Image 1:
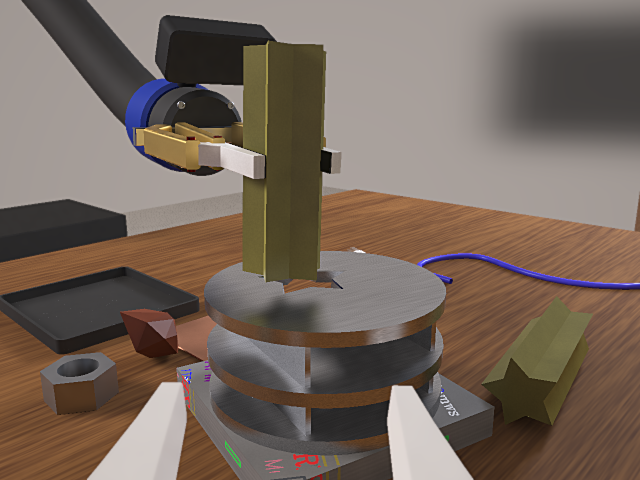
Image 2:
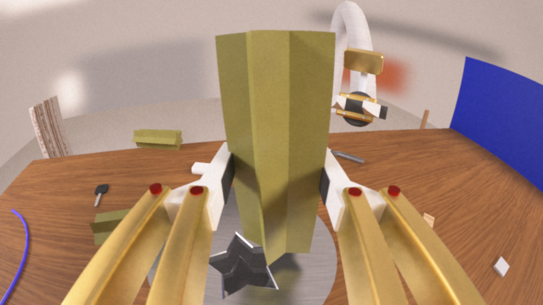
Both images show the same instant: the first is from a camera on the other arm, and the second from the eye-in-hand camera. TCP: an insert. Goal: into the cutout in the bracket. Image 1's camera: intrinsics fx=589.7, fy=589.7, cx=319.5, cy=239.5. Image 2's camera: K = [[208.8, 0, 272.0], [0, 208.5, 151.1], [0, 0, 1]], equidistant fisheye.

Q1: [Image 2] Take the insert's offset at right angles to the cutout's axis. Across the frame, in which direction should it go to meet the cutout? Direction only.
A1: left
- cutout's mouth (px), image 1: [305, 278]
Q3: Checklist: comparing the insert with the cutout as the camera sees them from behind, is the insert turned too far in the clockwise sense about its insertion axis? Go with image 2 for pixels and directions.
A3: No
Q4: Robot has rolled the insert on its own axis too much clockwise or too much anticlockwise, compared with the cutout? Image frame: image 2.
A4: anticlockwise
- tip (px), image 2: [278, 237]
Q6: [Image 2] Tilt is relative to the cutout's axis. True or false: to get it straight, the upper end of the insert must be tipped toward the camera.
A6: False
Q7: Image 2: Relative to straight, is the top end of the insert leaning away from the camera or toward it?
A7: It leans 2.4 degrees toward the camera.
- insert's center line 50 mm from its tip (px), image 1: [285, 178]
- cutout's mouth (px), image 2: [243, 264]
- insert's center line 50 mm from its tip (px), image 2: [278, 177]
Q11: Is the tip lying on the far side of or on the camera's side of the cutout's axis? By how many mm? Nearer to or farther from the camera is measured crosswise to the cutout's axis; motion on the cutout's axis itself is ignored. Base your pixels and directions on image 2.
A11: far side, 14.2 mm
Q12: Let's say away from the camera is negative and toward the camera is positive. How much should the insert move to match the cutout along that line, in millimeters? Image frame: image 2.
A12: +14.2 mm
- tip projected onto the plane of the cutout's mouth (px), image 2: [277, 247]
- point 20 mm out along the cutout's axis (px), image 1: [305, 244]
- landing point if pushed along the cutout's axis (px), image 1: [284, 292]
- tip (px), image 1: [284, 272]
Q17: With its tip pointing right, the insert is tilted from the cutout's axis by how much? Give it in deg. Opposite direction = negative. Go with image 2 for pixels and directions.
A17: 3.9
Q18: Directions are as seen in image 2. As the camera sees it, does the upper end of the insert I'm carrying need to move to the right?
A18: Yes
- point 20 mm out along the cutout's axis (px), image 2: [240, 246]
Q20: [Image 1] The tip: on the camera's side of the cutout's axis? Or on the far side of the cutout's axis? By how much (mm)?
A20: camera's side, 24.0 mm
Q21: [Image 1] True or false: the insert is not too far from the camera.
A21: True
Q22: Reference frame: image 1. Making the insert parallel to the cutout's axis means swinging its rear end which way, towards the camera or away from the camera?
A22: towards
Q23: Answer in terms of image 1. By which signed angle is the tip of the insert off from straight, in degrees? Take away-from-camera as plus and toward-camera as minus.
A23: -4.1°
